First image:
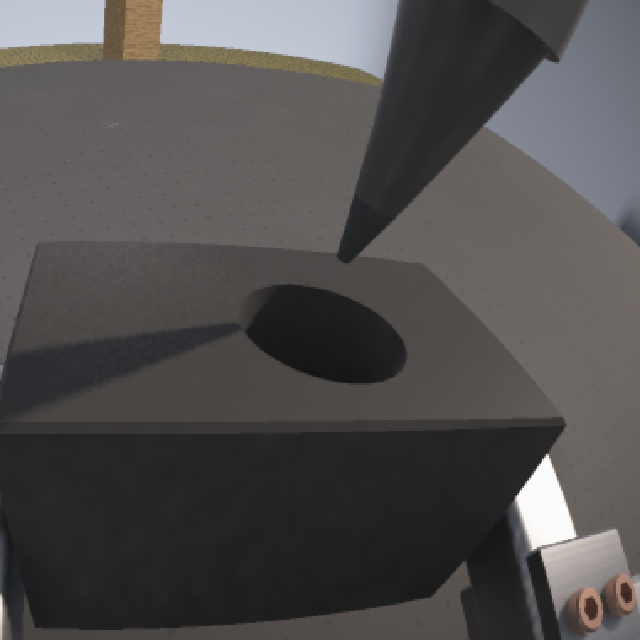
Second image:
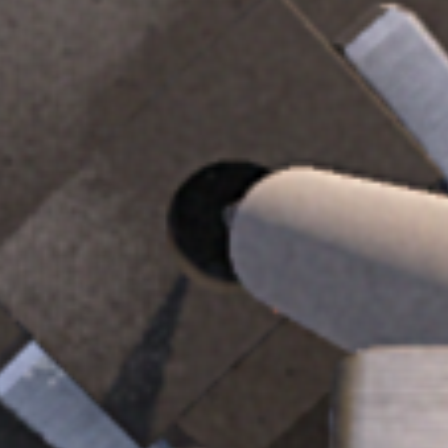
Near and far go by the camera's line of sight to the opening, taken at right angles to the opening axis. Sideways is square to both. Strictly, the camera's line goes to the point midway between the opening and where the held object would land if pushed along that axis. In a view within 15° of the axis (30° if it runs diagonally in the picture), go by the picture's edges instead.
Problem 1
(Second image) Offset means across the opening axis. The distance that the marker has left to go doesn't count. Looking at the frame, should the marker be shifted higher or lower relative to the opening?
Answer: Lower
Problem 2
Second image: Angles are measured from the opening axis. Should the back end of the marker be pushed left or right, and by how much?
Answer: Left, 16°
